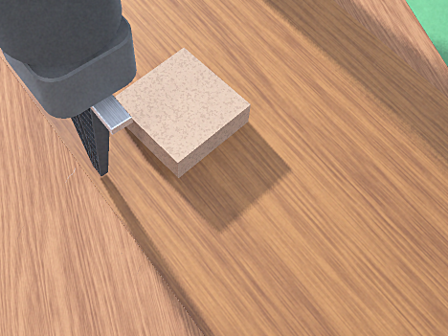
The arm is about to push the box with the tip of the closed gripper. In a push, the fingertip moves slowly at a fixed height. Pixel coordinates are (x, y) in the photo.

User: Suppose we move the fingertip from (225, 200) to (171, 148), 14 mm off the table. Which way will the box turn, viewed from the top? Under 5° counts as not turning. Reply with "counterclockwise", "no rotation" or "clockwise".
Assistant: clockwise
